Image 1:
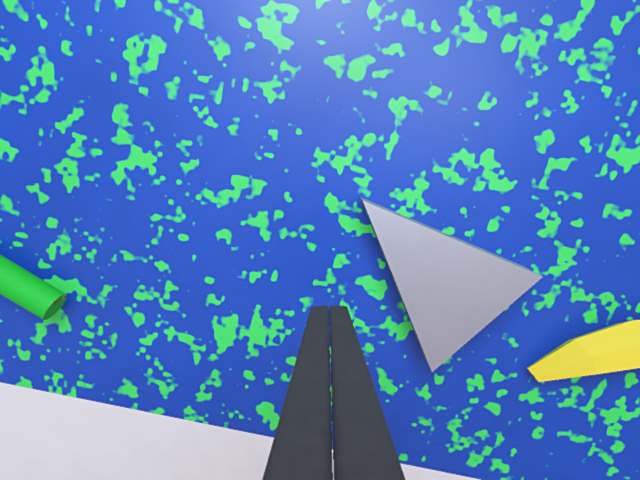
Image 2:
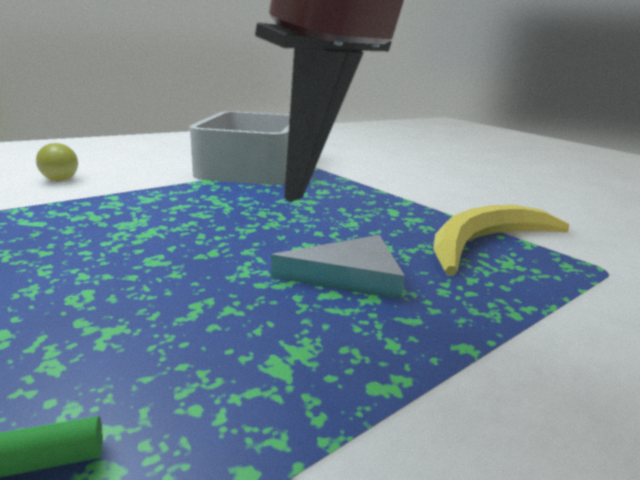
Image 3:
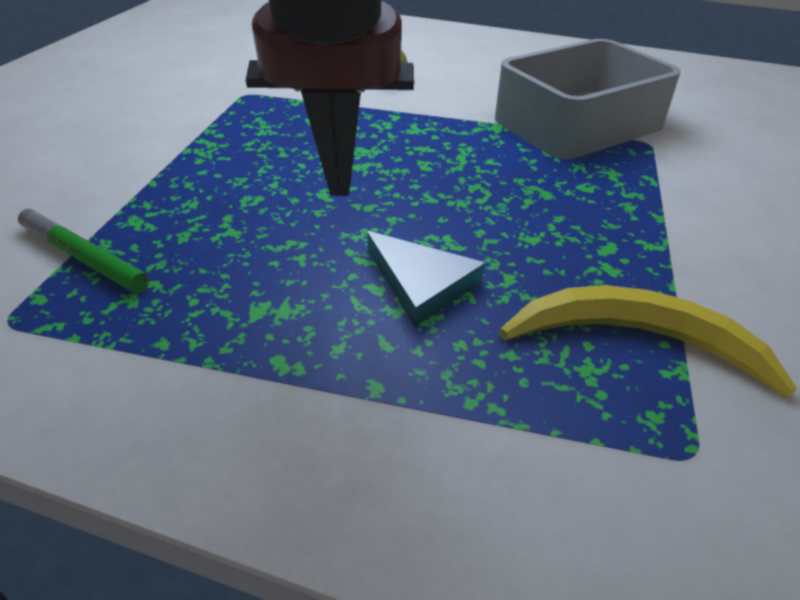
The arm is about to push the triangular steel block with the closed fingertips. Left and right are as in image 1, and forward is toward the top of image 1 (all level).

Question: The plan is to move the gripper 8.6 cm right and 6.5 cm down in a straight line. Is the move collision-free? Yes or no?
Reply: No
